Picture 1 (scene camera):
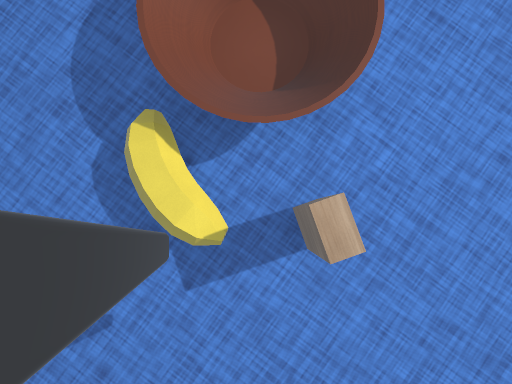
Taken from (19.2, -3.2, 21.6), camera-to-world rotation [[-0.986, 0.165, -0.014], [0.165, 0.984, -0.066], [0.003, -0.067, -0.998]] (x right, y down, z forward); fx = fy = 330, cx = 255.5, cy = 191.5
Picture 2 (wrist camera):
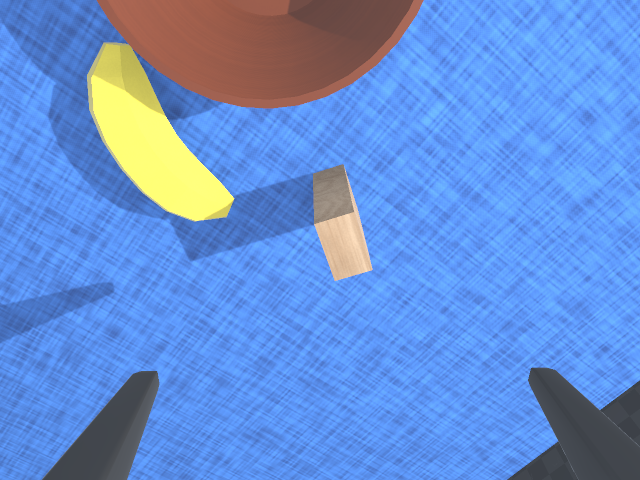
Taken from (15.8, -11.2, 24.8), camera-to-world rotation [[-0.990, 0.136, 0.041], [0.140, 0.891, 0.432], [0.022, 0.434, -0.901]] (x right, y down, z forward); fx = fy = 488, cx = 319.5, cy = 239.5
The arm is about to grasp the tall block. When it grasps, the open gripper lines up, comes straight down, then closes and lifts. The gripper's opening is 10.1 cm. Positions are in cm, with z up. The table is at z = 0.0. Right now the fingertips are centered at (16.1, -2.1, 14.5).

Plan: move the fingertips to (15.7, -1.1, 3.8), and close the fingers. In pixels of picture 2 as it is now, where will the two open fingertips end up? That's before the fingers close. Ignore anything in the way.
(234, 238) and (445, 238)

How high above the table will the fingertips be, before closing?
3.8 cm

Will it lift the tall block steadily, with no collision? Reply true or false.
true
